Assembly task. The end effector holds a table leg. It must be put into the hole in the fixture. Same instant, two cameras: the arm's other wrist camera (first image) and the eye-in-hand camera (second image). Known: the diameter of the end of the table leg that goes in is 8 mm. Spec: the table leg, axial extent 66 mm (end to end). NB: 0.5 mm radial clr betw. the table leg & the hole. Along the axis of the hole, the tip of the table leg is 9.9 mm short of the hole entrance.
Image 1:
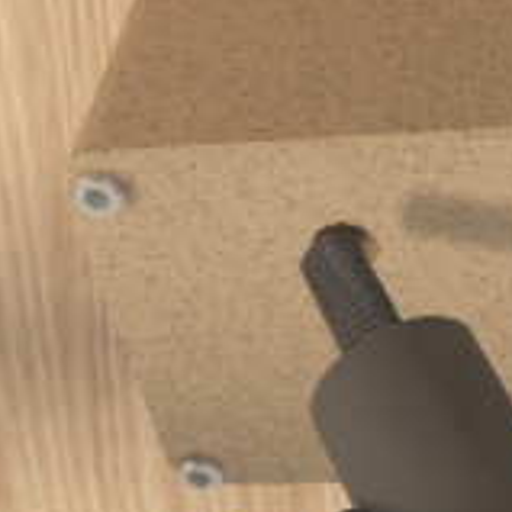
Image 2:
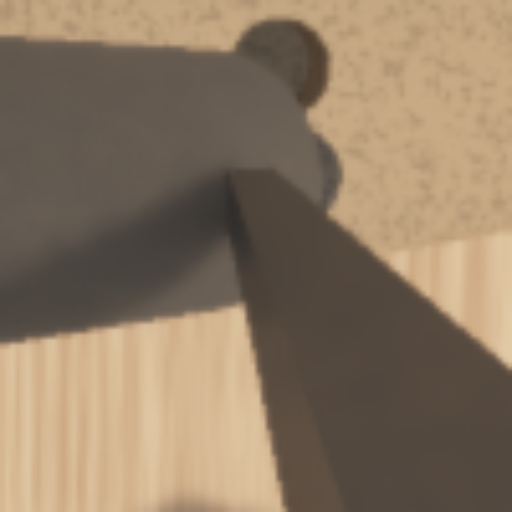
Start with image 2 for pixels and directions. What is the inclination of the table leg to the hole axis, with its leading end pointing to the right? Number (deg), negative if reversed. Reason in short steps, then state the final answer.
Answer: Leading end at [300, 176]
30 mm back along its center line: [134, 184]
If it were straight, that would be at [342, 207]
The difference has a component of 203.8 px to the left
At about 14.07 px/mm, that's 203.8 / 14.07 = 14.5 mm
Its tail end leans asin(14.5 / 30) = 29° that way, so its leading end points to the right
So: 29
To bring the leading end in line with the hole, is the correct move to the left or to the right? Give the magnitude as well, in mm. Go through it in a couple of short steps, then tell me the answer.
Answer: Leading end at [300, 176], hole at [279, 68]
Gap along the axis ≈ 9.9 mm
Pushed straight in, it lands at [289, 167]
Its miss has a component of 12.3 px to the right
Scale that way ≈ 11.45 px/mm
Offset = 12.3 / 11.45 = 1.1 mm
So: 1.1 mm left
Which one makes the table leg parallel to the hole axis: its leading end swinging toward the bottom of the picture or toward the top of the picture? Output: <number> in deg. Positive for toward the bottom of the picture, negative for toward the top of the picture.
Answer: -2
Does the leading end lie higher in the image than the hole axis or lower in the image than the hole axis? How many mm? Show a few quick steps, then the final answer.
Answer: Leading end at [300, 176], hole at [279, 68]
Gap along the axis ≈ 9.9 mm
Pushed straight in, it lands at [289, 167]
Its miss has a component of 99.0 px toward the bottom of the picture
Scale that way ≈ 11.44 px/mm
Offset = 99.0 / 11.44 = 8.7 mm
So: 8.7 mm lower
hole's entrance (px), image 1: [345, 247]
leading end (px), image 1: [328, 255]
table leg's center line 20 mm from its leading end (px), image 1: [397, 384]
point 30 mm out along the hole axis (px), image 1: [315, 441]
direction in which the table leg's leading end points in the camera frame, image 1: [-0.41, -0.59, 0.70]
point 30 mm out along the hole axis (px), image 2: [315, 78]
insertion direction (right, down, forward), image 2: [0.06, -0.16, 0.98]
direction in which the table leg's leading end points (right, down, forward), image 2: [0.53, -0.10, 0.84]
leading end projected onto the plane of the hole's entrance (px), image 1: [338, 198]
